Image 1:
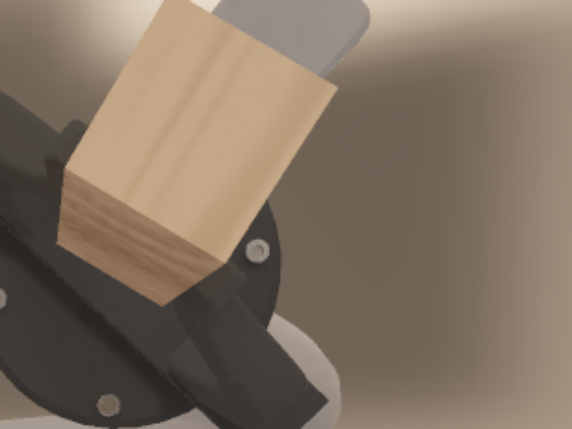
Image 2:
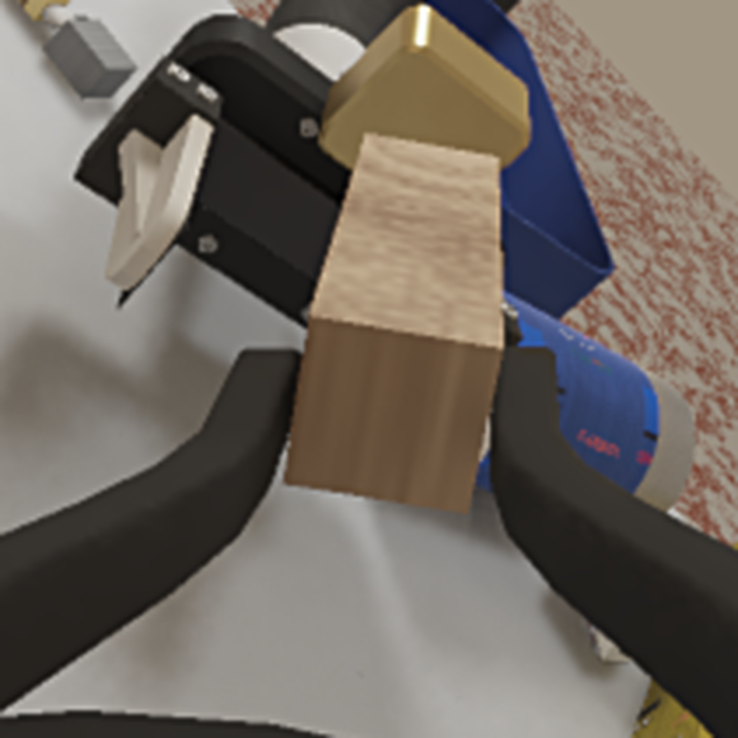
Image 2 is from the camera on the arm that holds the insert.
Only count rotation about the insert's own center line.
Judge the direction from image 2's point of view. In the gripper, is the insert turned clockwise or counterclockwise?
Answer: Clockwise
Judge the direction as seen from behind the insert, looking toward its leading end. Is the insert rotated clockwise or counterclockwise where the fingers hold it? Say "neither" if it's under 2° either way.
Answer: Clockwise
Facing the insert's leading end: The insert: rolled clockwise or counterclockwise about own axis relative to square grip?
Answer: Counterclockwise
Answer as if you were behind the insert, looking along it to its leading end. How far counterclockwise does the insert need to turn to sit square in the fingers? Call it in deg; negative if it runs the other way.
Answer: 12
